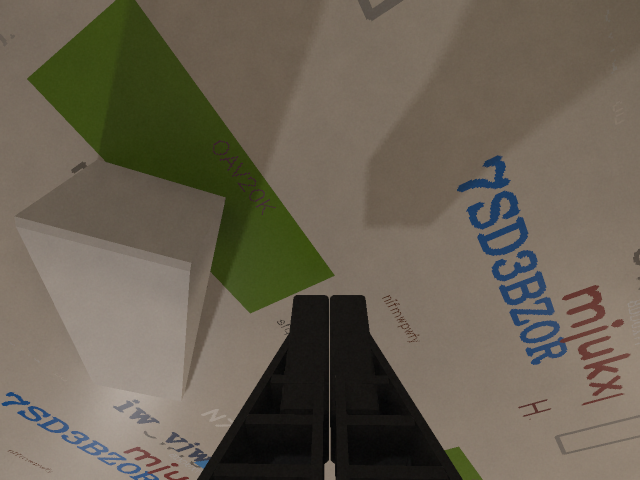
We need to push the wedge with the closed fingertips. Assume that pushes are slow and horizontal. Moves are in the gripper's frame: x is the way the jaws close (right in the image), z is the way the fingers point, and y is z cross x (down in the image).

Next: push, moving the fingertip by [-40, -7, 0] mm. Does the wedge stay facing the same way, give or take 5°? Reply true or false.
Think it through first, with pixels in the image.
The push goes from [329, 320] to [144, 296].
In the image, it goes mostly left.
The center of mass is at [139, 297]. Projected to the push's height, it's at [125, 319].
The push's line passes above the center of mass.
Pushing left, above the center of mass, turns it counterclockwise.
Answer: false

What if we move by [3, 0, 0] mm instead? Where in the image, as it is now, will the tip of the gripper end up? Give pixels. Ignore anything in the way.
[344, 321]
